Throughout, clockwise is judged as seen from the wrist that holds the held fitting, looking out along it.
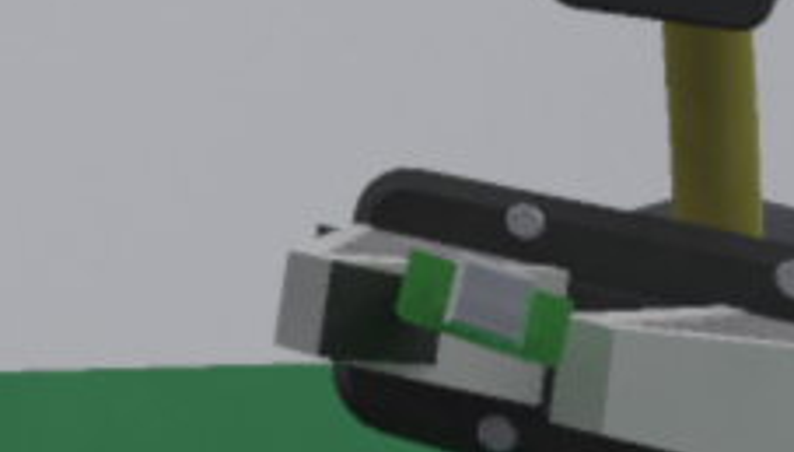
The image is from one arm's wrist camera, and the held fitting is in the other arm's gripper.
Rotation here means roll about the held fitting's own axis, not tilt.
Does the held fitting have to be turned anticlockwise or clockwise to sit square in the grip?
clockwise
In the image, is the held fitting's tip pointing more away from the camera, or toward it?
toward
